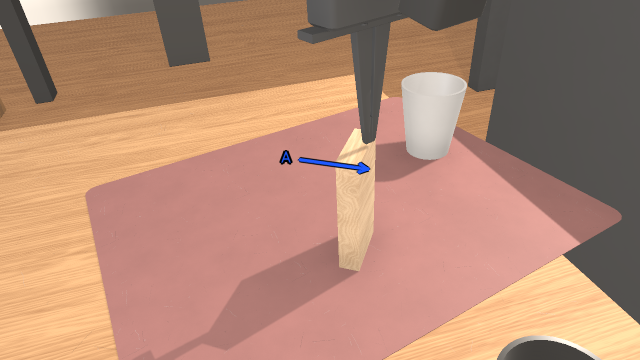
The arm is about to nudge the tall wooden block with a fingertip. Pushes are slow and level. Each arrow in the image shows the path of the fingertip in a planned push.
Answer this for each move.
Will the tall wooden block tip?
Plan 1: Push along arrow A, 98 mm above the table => Yes.
